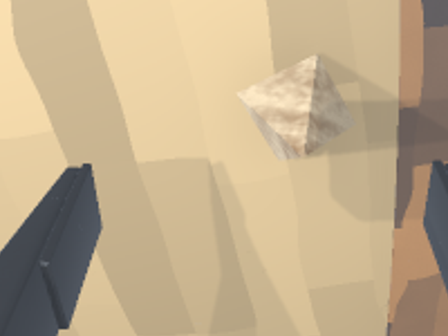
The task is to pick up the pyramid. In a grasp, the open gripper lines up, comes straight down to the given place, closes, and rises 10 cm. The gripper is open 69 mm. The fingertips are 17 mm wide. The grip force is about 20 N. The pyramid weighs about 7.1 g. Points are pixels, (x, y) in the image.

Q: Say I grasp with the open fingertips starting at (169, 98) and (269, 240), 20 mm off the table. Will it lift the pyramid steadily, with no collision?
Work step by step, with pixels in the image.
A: Way in: clear.
Between the pads: nothing. They close 16 mm to the side of it.
Answer: No
